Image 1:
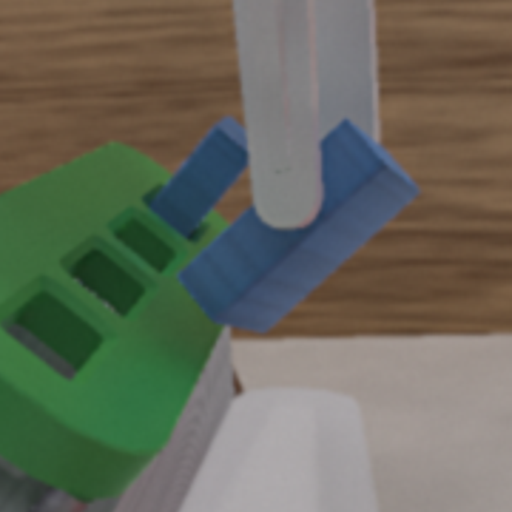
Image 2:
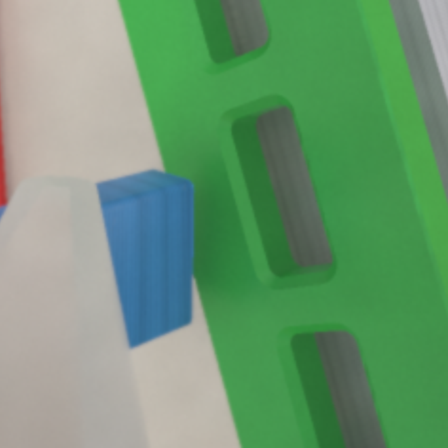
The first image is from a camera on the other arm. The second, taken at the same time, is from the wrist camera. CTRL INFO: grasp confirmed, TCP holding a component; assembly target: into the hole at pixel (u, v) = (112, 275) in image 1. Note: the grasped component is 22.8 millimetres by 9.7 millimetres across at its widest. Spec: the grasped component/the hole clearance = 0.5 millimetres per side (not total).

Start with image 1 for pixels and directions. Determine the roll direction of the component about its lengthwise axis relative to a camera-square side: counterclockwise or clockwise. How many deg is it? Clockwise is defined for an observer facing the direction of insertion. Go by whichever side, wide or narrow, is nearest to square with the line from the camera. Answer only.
Clockwise, 19°
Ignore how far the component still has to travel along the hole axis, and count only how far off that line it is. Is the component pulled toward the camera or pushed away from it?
pushed
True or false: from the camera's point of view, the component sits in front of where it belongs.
False
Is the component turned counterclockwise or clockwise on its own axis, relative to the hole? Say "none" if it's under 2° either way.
Clockwise
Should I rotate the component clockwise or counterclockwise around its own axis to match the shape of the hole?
Counterclockwise
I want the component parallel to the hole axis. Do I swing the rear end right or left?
Left
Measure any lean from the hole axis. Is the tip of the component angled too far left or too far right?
Too far left
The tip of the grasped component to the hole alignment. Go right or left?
Left
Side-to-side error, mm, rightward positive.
15.8 mm
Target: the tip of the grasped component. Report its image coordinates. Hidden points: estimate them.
[222, 305]
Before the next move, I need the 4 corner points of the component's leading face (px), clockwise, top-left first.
[173, 274], [231, 290], [266, 334], [212, 323]
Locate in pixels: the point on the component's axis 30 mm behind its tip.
[364, 175]
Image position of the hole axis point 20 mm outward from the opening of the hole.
[194, 176]
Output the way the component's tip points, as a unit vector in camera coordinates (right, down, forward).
[-0.74, 0.65, 0.18]
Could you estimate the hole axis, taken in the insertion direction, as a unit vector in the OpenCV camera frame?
[-0.66, 0.72, 0.21]
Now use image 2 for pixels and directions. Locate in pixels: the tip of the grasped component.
[170, 246]
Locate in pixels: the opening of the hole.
[273, 194]
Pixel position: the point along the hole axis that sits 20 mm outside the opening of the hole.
[181, 223]
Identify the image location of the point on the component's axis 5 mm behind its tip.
[145, 255]
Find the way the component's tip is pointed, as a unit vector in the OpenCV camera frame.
[0.79, -0.19, 0.59]
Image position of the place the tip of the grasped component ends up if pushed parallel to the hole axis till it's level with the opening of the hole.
[198, 237]
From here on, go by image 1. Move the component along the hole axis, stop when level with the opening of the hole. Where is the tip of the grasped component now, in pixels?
[196, 336]
